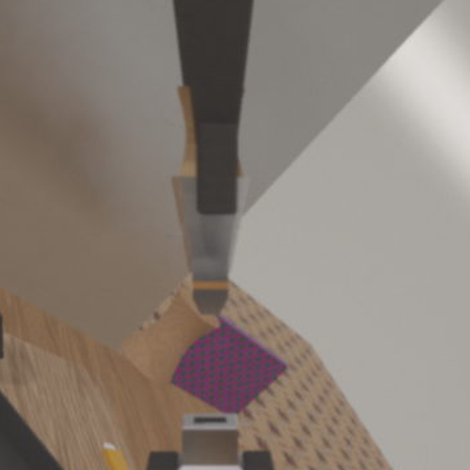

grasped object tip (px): [210, 313]
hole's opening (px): [210, 420]
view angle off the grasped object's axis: 78 deg
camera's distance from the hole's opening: 15.9 cm
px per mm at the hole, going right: 4.0
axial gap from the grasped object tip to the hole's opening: 26.8 mm
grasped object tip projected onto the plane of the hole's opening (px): [210, 422]
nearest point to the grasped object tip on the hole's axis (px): [209, 312]
